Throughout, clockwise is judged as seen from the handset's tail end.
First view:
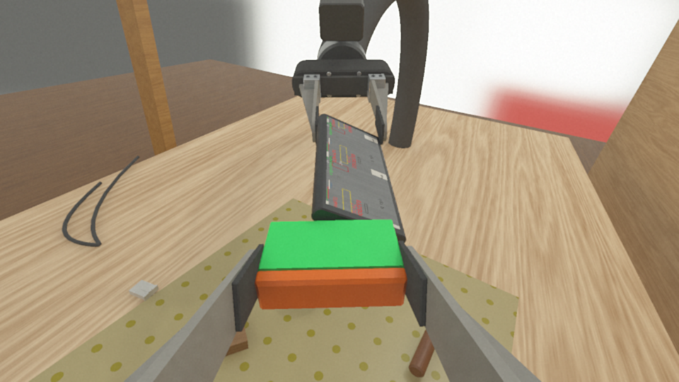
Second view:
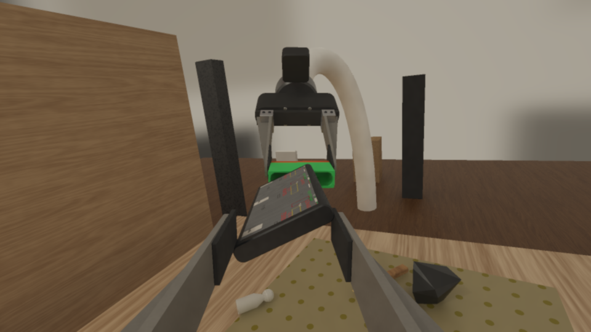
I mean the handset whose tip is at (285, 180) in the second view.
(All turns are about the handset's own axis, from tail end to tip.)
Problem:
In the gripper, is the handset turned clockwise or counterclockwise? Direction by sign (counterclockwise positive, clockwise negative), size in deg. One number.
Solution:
26
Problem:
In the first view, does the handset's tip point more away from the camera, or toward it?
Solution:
Toward
